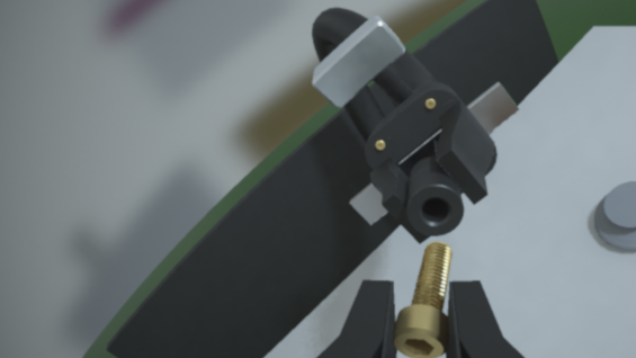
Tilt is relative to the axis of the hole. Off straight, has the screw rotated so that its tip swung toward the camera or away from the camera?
Toward the camera
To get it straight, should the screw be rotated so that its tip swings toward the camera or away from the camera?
Away from the camera
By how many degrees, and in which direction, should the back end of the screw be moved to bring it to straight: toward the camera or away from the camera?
8°, toward the camera
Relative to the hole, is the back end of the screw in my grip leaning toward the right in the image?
No
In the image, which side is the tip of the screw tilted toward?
Right
